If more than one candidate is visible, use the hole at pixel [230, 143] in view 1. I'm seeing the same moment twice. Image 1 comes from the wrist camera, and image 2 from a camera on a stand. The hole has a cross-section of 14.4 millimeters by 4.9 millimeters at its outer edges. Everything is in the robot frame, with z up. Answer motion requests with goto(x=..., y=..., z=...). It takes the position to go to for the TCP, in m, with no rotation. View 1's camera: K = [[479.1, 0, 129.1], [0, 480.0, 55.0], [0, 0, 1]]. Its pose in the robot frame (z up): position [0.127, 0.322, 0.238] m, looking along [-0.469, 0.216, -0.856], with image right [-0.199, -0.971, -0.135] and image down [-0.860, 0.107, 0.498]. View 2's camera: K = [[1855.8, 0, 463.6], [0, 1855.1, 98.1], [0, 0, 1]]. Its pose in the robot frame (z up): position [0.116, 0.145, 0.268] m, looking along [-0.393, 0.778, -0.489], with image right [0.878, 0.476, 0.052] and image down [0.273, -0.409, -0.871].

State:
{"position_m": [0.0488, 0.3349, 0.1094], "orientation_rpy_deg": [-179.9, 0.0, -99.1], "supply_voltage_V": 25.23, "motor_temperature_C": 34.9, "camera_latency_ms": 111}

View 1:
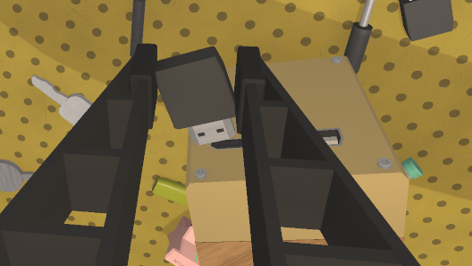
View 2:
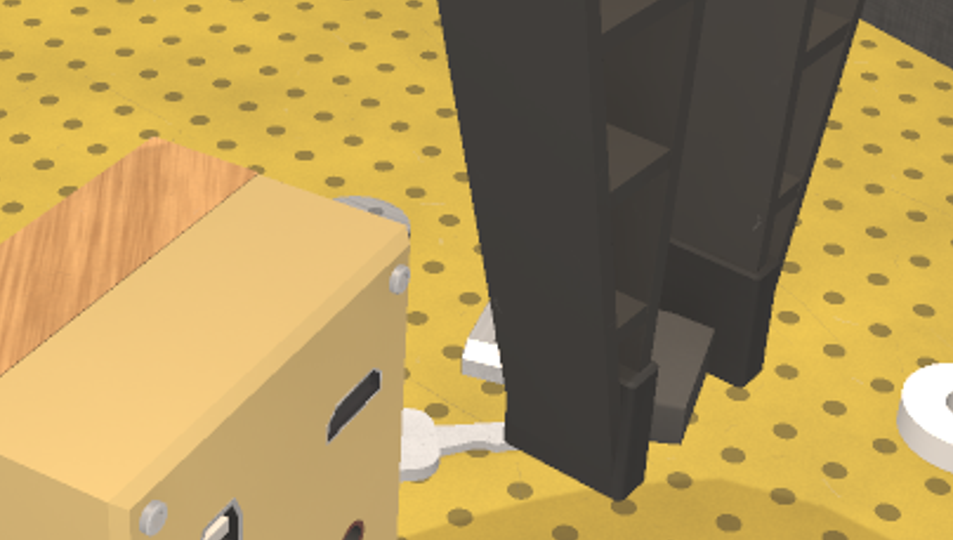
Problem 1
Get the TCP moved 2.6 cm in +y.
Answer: goto(x=0.0488, y=0.3609, z=0.1094)
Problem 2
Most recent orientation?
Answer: [-179.9, 0.0, -99.1]
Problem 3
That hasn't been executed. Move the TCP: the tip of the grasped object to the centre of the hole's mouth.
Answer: goto(x=0.0321, y=0.3306, z=0.0930)
